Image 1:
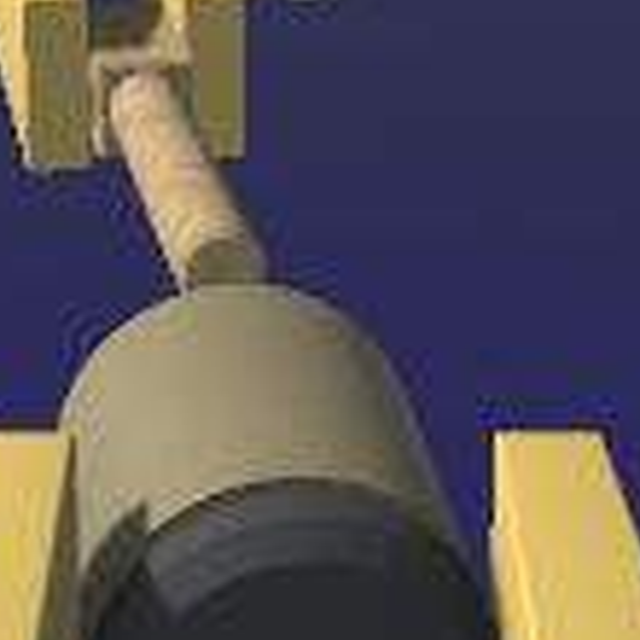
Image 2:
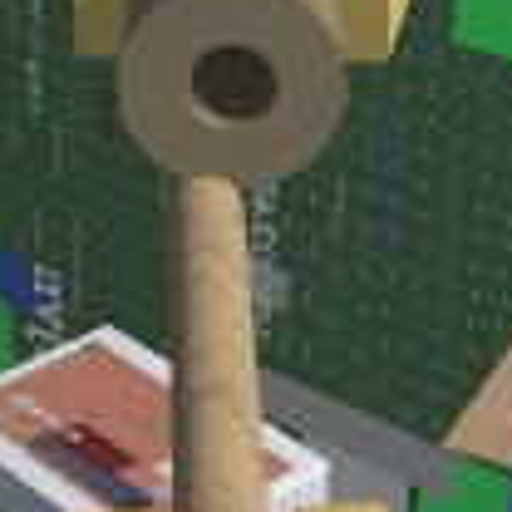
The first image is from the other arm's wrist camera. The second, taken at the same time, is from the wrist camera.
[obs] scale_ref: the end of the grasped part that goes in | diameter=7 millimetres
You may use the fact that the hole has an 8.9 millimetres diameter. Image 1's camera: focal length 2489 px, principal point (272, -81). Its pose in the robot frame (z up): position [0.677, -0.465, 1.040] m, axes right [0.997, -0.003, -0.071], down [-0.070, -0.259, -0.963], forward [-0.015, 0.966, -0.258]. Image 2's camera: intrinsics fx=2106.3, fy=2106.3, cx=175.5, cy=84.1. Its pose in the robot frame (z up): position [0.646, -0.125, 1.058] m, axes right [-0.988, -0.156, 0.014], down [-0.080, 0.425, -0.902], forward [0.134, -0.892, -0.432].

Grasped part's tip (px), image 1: (223, 274)
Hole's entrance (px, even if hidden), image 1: (233, 447)
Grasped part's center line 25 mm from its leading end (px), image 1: (178, 178)
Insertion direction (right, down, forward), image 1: [0.14, 0.29, -0.95]
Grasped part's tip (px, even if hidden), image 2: (204, 206)
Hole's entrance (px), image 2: (232, 86)
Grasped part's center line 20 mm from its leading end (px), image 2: (211, 336)
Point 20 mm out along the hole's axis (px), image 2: (231, 171)
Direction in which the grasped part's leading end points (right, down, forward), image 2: [-0.02, -0.48, 0.88]
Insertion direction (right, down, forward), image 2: [0.03, -0.40, 0.92]
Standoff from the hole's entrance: 26.8 mm
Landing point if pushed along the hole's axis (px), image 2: (207, 88)
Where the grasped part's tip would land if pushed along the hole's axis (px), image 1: (271, 446)
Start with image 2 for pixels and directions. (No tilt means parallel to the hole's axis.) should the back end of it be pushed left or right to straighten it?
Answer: left
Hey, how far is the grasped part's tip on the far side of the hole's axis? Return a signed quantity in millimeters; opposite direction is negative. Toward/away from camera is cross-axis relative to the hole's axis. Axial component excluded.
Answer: 0.2
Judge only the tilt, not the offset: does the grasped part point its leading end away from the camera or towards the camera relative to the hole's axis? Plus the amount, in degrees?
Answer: 5° towards
